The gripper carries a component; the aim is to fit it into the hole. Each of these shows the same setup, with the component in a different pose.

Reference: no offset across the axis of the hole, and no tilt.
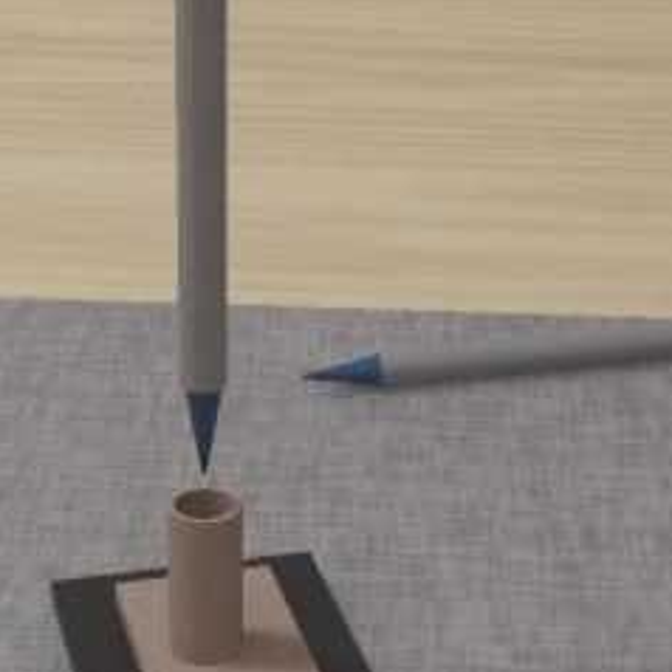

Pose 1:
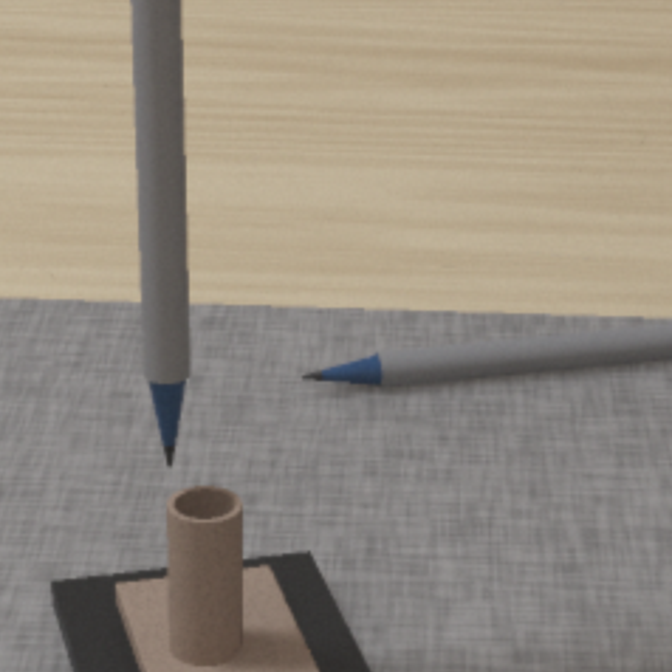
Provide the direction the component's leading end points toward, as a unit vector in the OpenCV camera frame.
[0.03, 0.89, 0.45]
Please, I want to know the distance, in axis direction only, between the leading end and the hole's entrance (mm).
5.4 mm

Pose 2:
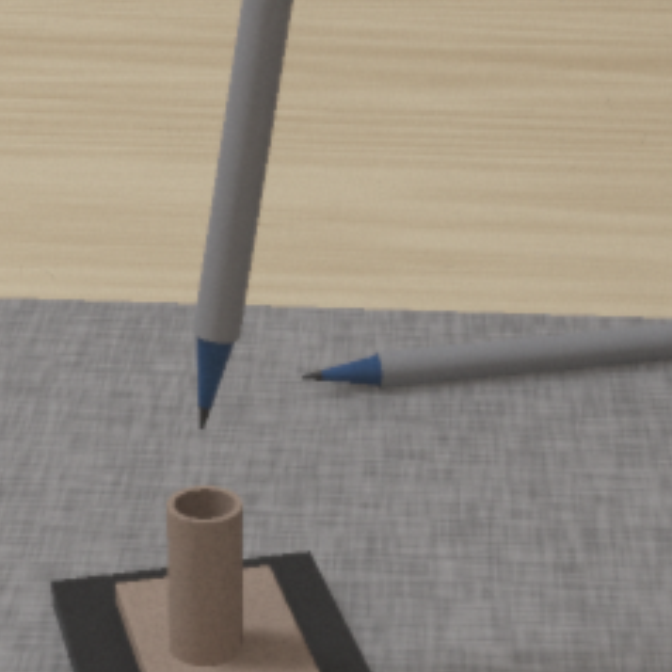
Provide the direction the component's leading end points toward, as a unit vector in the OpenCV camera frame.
[-0.14, 0.91, 0.40]
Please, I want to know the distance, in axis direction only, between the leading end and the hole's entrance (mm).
15.4 mm

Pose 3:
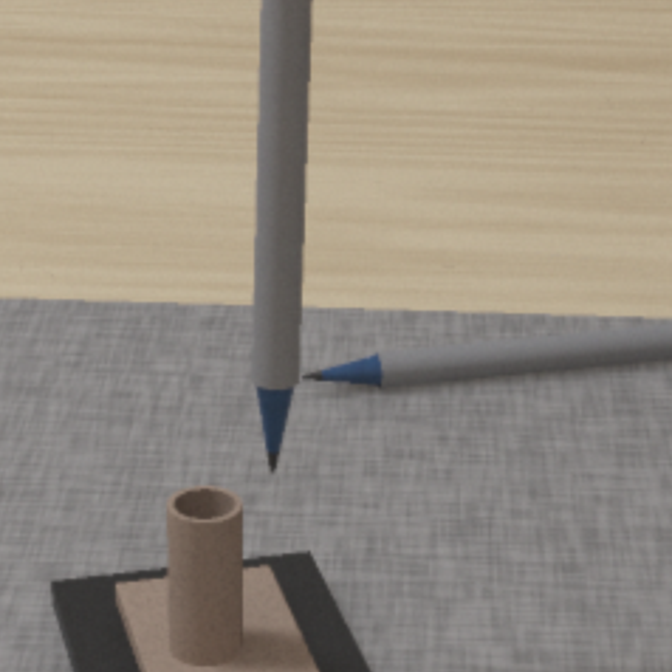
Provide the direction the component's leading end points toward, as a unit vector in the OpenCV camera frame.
[-0.01, 0.89, 0.45]
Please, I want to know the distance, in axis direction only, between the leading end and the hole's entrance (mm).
6.8 mm

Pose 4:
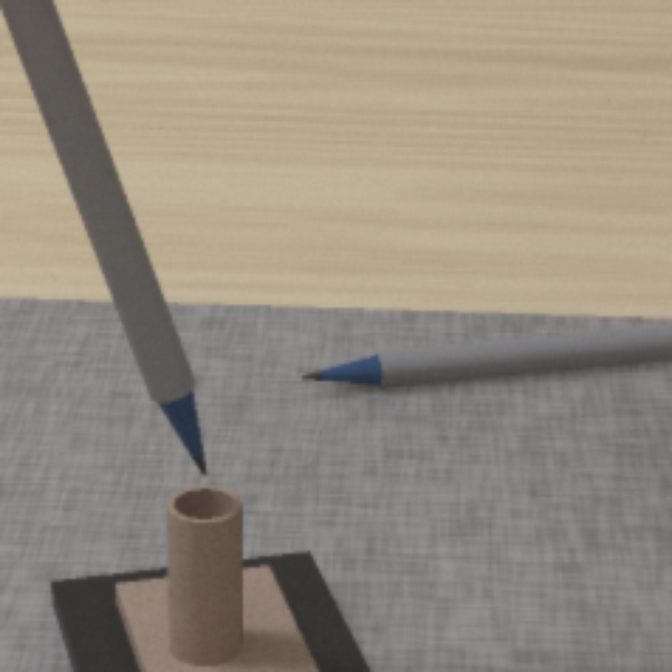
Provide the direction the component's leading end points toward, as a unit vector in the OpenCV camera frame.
[0.32, 0.82, 0.47]
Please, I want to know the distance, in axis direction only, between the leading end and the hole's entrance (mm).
6.9 mm

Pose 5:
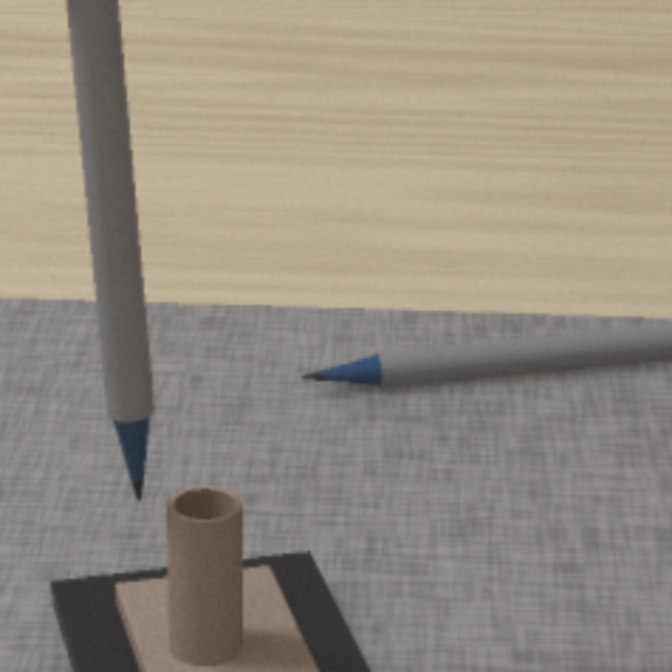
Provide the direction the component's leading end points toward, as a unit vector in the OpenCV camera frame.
[0.08, 0.87, 0.49]
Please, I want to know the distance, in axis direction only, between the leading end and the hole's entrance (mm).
1.4 mm

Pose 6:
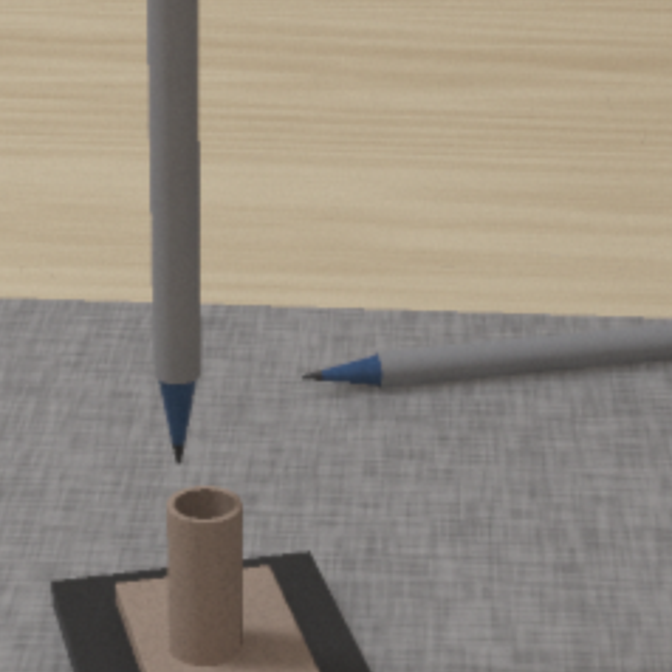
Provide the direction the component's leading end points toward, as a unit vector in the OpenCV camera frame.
[0.01, 0.87, 0.49]
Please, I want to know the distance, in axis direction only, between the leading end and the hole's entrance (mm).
8.4 mm

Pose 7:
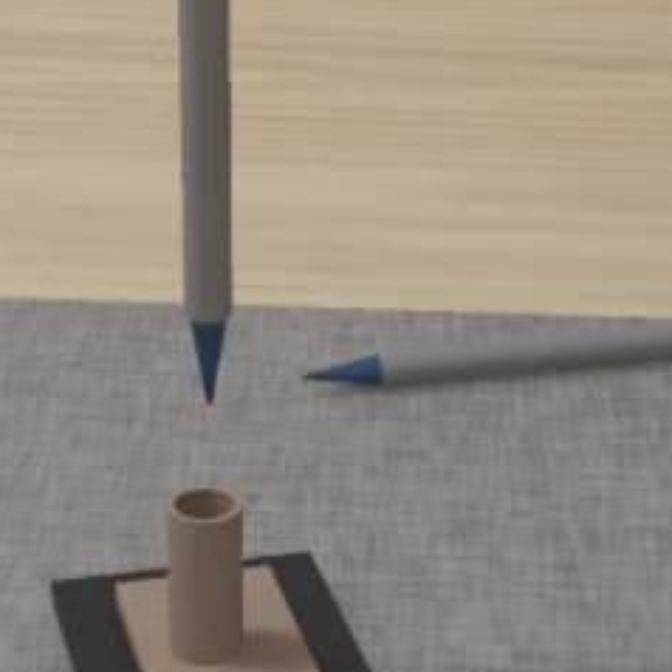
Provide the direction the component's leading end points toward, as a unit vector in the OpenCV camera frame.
[0.02, 0.86, 0.52]
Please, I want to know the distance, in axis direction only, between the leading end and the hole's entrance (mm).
20.9 mm
